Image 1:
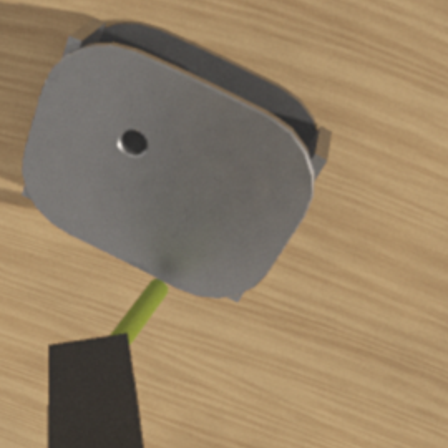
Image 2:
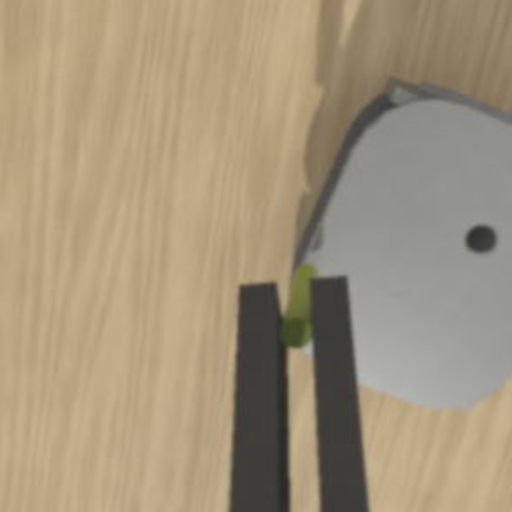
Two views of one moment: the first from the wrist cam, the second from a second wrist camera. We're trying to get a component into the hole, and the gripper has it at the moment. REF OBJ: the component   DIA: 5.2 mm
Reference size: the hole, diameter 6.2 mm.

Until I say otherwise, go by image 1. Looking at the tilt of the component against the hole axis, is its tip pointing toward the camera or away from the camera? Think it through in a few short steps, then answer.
If it were straight, the component would be seen about 40° from end-on
It's seen about 45° from end-on
Its rear end leans 45 - 40 = 5° away from the camera, so its tip points toward the camera
=> toward
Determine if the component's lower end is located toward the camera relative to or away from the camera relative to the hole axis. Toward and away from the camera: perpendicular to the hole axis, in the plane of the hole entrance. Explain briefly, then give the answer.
Image 1: tip at (158, 287), hole at (132, 143)
Image 2: tip at (306, 275), hole at (481, 240)
Let g be the gap along the axis, d the offset away from image 1's camera, and s the offset to the right in image 1
s ≈ 21.9 mm
In image 1 it looks 24.5 mm out along the axis: 0.51 g + 0.85 d - 0.12 s = 24.5
In image 2 it looks -10.8 mm out along the axis: 0.39 g - 0.78 d + 0.49 s = -10.8
Solving: g = 3.9 mm, d = 29.6 mm
=> away
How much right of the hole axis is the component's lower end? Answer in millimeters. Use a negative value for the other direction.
+21.9
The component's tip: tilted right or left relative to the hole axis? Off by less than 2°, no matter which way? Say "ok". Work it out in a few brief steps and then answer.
Tip at (158, 287)
10 mm back along its center line: (141, 311)
If it were straight, that would be at (147, 312)
The difference has a component of 5.2 px left
At about 4.25 px/mm, that's 5.2 / 4.25 = 1.2 mm
Its rear end leans asin(1.2 / 10) = 7° that way, so its tip points right
=> right
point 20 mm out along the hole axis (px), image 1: (103, 184)
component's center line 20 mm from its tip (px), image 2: (302, 301)
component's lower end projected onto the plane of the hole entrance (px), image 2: (306, 268)
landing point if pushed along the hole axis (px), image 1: (163, 278)
